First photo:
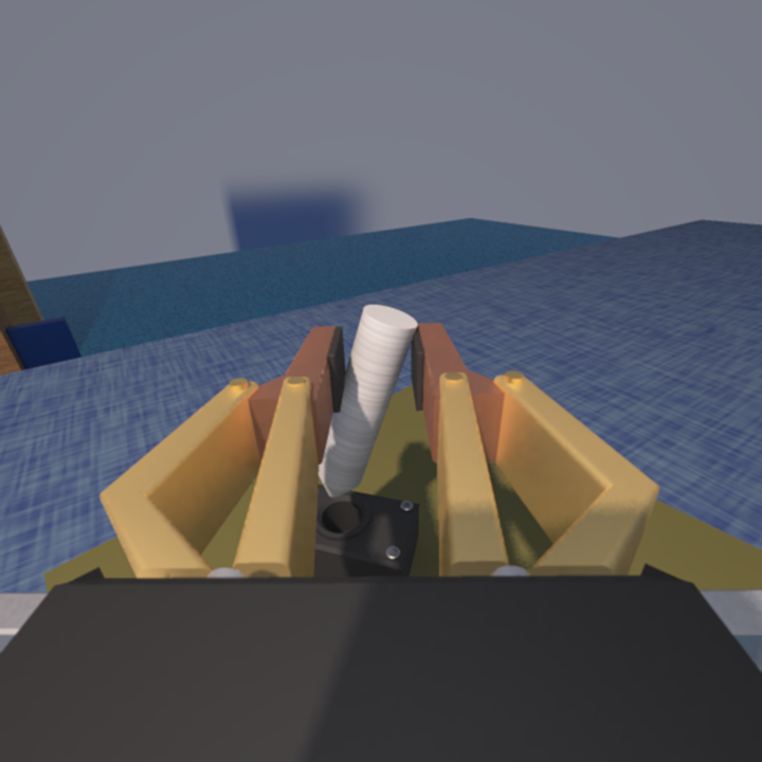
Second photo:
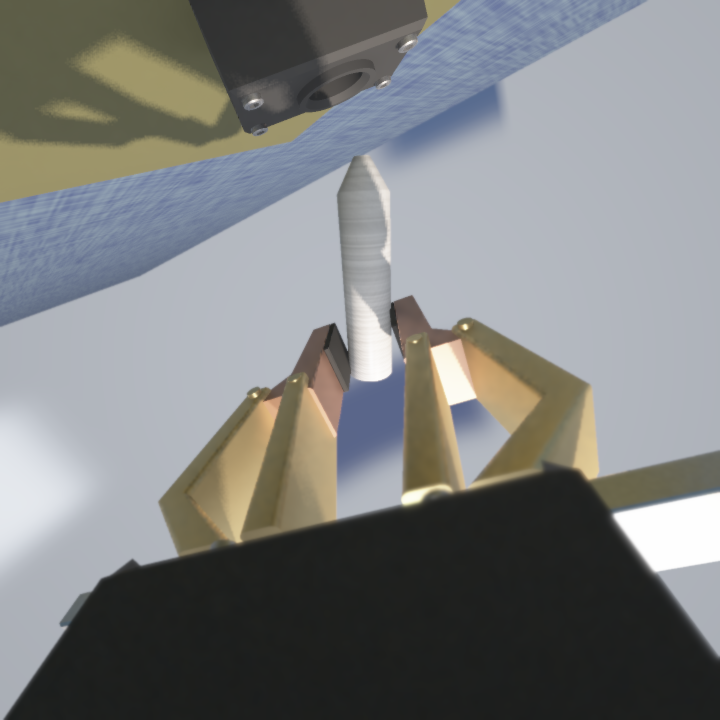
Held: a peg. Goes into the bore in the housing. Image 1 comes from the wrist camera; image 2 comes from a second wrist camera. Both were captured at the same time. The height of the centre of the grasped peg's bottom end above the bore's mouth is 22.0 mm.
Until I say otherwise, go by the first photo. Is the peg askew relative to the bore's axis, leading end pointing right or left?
left
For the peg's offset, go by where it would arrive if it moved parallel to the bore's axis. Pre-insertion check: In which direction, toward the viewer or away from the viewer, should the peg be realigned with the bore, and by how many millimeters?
Away from the viewer, 8 mm
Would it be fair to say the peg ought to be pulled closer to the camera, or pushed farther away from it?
pushed
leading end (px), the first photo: (333, 492)
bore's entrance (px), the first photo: (341, 513)
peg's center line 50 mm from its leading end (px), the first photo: (363, 401)
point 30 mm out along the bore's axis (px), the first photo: (336, 466)
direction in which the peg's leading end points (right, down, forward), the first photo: [-0.27, 0.85, 0.46]
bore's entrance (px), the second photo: (337, 92)
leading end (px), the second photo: (361, 156)
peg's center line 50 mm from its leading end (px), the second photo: (367, 294)
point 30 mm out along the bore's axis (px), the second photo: (367, 182)
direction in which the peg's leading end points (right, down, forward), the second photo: [-0.05, -0.90, -0.44]
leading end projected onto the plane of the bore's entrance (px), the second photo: (338, 83)
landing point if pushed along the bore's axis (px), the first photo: (337, 526)
